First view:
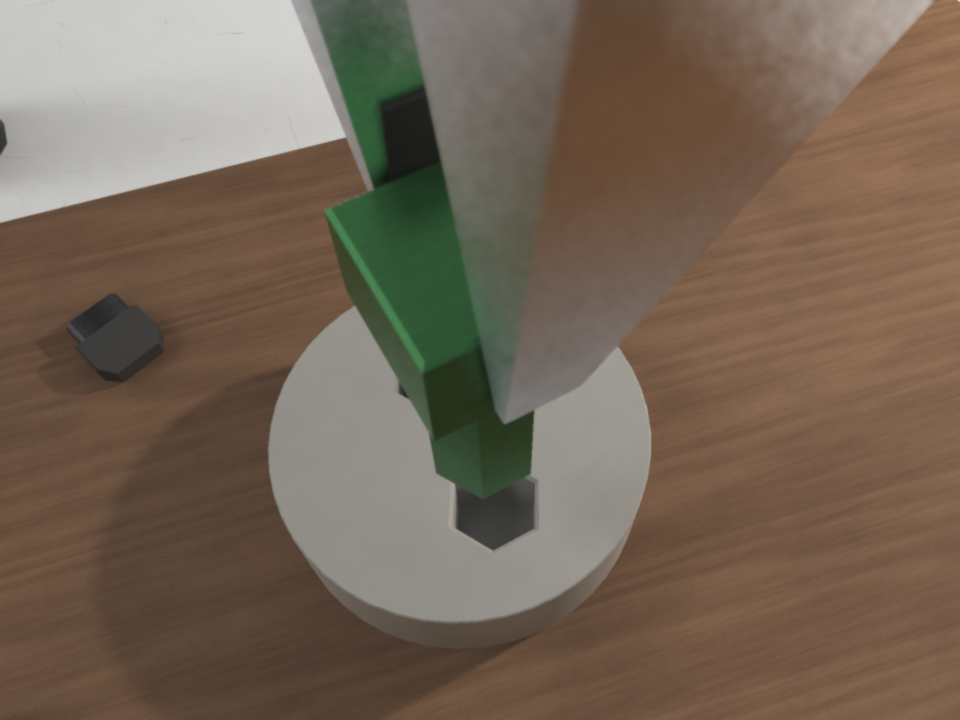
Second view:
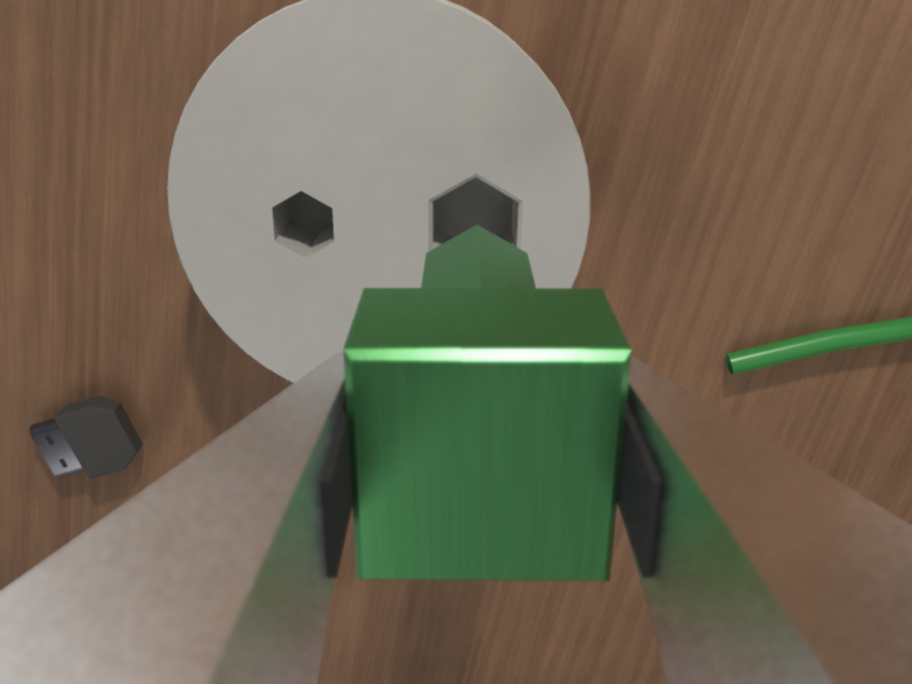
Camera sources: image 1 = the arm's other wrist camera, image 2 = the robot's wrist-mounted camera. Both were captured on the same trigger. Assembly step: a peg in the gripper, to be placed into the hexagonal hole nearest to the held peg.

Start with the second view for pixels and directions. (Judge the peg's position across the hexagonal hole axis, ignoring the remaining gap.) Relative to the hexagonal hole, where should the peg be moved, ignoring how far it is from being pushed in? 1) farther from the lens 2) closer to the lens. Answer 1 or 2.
2
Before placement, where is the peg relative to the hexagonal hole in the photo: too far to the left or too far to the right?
It's too far to the left.
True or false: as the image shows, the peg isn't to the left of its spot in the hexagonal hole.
False
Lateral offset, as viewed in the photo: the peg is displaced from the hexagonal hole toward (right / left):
Left
